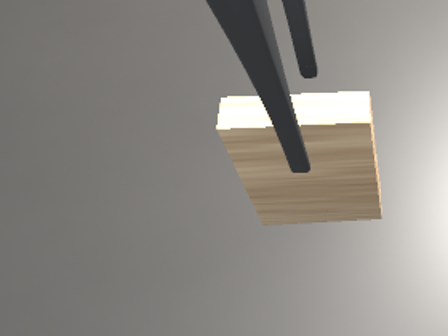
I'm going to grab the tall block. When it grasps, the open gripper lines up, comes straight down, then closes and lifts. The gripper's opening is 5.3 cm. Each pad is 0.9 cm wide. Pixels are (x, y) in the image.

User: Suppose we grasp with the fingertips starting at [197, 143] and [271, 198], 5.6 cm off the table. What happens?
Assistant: It slips out as the fingers close.
